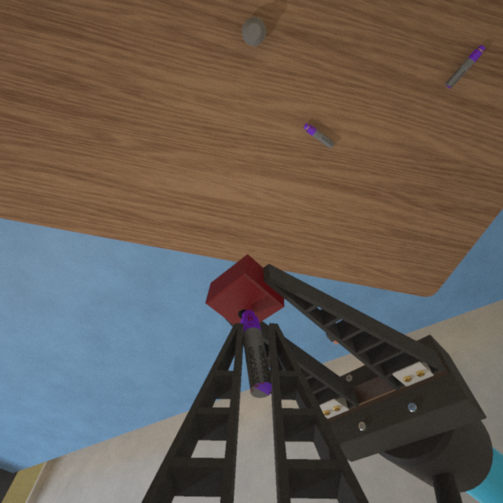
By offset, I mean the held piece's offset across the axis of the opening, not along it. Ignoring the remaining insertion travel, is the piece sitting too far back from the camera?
No.
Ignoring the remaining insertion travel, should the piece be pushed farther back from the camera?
Yes.
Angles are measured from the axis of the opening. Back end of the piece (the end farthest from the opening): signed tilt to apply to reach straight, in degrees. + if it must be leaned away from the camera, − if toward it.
5.0°
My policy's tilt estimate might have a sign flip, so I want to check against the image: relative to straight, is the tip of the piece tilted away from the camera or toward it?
The tip is tilted away from the camera.
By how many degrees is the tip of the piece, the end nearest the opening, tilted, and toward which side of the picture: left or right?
10.3° to the left
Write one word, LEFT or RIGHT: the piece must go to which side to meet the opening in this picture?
LEFT
